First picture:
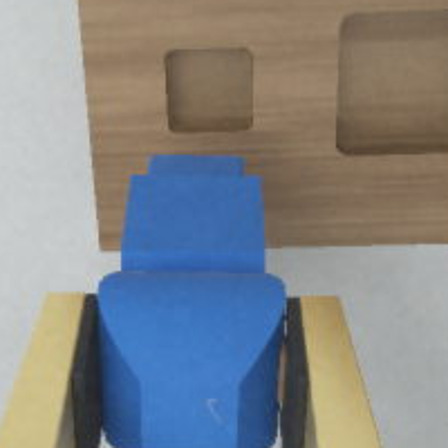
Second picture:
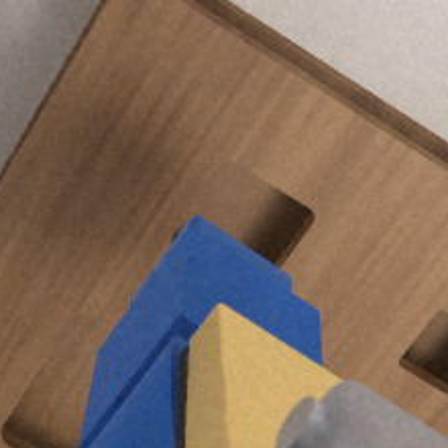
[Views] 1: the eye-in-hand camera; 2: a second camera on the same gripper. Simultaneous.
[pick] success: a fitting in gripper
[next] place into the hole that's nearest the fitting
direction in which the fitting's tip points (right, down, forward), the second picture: [0.06, -0.53, 0.85]
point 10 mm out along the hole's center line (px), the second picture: (242, 255)

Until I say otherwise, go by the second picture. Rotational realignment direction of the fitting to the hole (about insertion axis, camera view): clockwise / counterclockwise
counterclockwise

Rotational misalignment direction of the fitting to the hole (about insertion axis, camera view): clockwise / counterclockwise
clockwise
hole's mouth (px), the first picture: (209, 91)
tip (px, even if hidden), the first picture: (196, 196)
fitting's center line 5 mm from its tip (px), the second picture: (209, 305)
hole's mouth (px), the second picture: (242, 230)
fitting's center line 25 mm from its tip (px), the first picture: (194, 264)

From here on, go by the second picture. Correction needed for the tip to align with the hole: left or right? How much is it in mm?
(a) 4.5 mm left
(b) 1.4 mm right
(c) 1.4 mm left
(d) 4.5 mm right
d

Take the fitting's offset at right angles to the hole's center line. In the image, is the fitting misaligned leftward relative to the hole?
Yes
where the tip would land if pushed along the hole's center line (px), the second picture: (214, 195)
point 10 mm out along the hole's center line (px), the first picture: (209, 109)
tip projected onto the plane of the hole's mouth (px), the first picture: (198, 123)

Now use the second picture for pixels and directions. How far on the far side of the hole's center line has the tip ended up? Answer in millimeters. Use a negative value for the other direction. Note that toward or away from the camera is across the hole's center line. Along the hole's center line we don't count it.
-5.7
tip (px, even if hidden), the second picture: (210, 290)
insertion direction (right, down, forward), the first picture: [0.03, -0.55, 0.84]
